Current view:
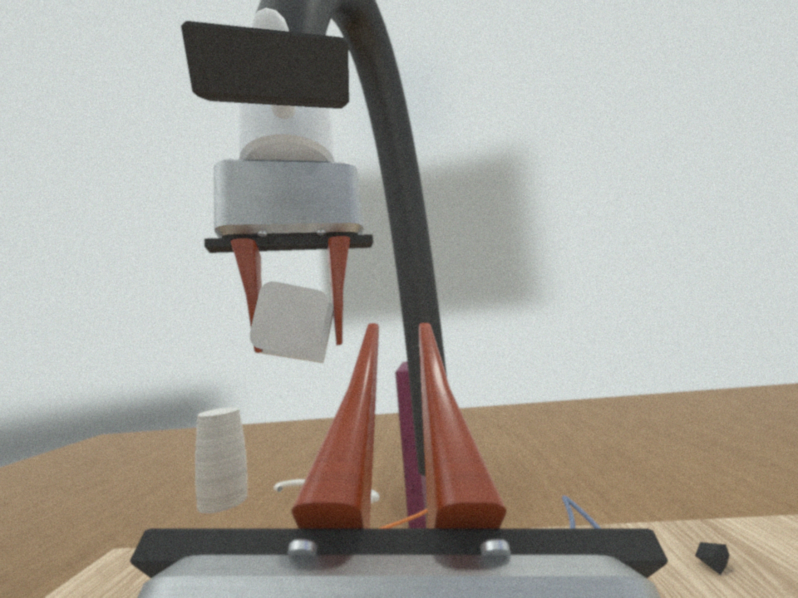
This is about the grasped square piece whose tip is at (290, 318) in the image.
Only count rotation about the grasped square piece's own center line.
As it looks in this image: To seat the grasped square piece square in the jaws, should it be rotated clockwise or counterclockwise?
counterclockwise
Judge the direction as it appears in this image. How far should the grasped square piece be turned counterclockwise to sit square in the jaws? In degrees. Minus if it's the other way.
15.1
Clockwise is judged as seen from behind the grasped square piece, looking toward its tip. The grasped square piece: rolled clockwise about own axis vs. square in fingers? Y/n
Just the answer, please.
no
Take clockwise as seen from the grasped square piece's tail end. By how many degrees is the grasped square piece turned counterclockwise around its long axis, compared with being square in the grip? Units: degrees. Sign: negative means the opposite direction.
15.1
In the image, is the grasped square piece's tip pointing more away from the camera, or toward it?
toward
